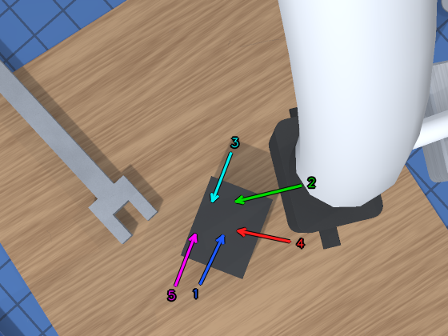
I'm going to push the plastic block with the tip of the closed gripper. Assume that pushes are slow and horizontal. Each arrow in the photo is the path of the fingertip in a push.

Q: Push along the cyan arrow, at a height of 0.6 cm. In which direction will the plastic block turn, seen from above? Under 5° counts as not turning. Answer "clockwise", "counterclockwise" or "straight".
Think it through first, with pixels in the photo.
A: The push goes from (230, 153) to (212, 201).
In the photo, it goes mostly down.
The center of mass is at (226, 227).
The push's line passes left of the center of mass.
Pushing down, left of the center of mass, turns it counterclockwise.
Answer: counterclockwise
